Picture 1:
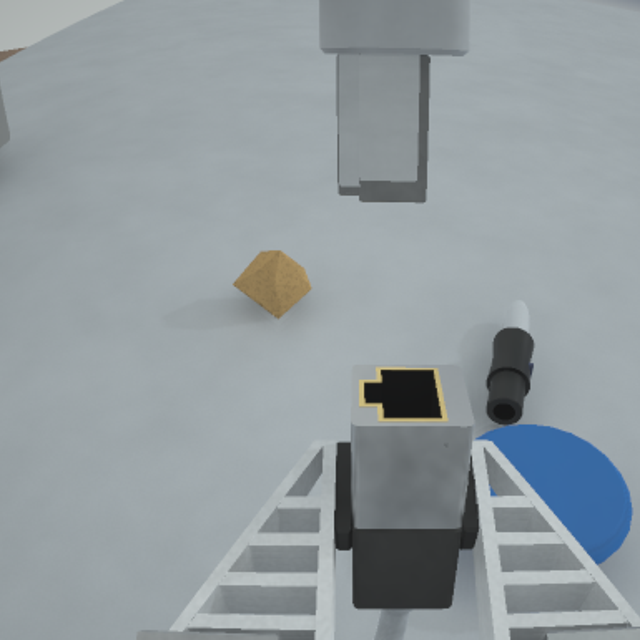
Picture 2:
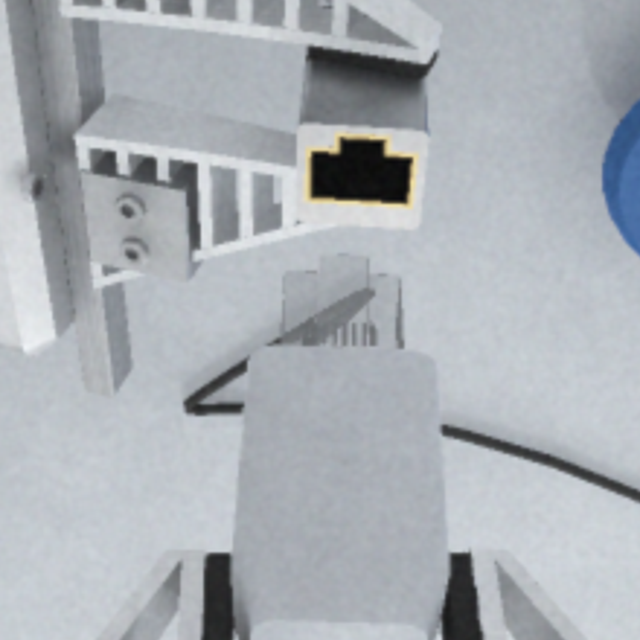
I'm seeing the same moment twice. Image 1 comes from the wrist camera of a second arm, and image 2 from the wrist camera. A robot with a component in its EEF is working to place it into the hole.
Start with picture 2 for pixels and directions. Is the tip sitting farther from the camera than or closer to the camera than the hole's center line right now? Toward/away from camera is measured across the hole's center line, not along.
closer
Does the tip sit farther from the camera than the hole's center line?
no
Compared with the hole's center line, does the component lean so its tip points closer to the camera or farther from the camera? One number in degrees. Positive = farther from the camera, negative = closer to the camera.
0
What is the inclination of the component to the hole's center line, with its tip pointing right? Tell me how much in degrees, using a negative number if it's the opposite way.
-2
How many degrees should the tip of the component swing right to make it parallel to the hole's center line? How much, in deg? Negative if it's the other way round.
2
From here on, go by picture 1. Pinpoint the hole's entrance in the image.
(409, 393)
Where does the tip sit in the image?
(390, 190)
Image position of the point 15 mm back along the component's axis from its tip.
(392, 53)
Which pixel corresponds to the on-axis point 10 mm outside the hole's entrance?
(412, 320)
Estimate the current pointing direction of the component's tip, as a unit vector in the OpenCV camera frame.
[0.00, 0.81, 0.59]
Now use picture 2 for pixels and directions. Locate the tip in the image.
(341, 295)
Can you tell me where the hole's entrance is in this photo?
(360, 177)
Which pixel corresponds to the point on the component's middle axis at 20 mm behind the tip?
(340, 436)
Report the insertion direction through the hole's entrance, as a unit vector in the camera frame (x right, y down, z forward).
[0.06, -0.83, 0.56]
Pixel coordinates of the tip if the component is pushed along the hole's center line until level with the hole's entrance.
(348, 156)
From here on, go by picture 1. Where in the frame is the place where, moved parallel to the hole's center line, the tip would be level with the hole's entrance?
(386, 399)
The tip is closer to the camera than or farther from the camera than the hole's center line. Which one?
closer
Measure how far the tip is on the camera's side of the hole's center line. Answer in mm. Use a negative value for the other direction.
1.7
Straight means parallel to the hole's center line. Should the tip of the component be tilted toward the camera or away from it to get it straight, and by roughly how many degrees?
Away from the camera, 2°
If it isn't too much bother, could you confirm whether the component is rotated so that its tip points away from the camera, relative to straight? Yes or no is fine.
No
